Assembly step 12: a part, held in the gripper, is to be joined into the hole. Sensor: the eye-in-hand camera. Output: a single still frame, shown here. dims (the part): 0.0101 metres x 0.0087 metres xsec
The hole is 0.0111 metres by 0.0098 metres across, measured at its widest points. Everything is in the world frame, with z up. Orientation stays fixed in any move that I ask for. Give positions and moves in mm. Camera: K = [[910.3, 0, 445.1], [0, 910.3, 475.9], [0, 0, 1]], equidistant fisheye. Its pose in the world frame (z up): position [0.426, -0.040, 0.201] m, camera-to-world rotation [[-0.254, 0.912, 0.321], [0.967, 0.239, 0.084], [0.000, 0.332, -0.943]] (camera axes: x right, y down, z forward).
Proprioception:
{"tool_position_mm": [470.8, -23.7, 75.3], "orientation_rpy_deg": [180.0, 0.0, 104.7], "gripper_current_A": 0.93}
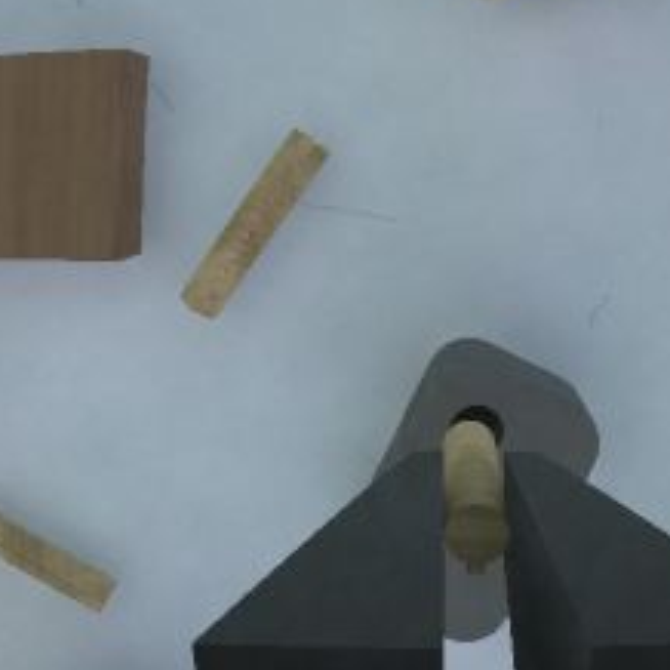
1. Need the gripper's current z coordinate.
75.3 mm
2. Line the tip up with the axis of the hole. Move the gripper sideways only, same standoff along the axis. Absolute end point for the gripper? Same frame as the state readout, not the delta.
[470.1, -22.3, 75.3]
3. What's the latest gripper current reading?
0.93 A
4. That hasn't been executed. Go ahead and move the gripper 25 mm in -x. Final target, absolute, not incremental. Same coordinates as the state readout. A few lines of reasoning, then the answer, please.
Now at [470.8, -23.7, 75.3]
Move by [-25.0, 0.0, 0.0]
x: 470.8 - 25.0 = 445.8
y: -23.7 + 0.0 = -23.7
z: 75.3 + 0.0 = 75.3
So: [445.8, -23.7, 75.3]
